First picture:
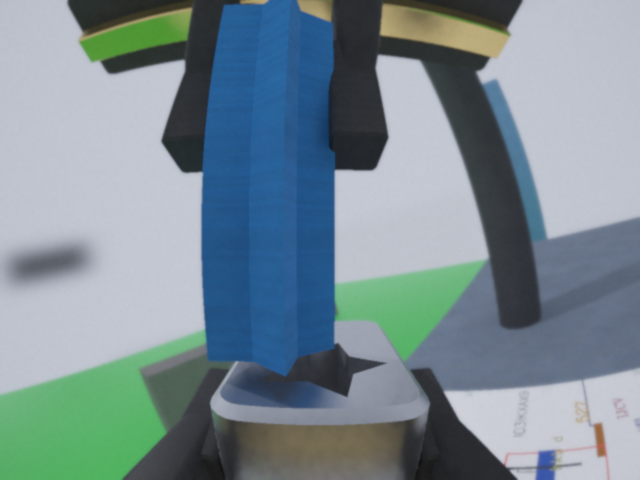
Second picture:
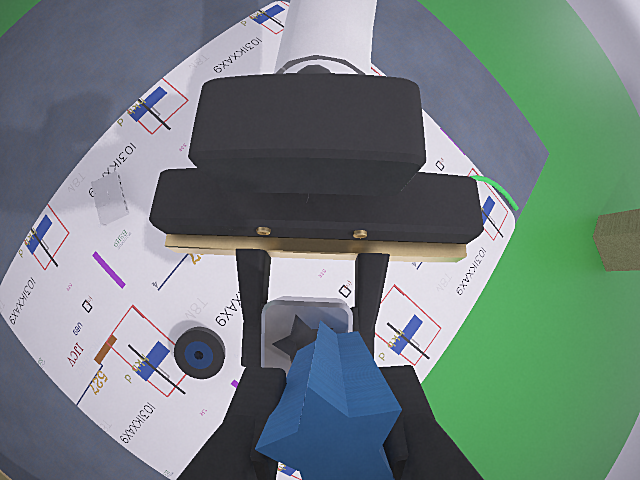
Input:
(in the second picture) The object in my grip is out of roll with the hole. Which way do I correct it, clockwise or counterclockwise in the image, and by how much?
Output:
Clockwise, by 3°.
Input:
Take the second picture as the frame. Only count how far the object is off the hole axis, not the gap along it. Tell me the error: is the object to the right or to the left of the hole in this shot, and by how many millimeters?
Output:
To the right, 8.3 millimeters
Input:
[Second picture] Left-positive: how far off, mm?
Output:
-8.3 mm
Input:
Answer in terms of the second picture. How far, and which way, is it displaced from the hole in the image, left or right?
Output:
8.3 mm right
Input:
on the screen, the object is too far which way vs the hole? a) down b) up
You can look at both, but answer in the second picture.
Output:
a
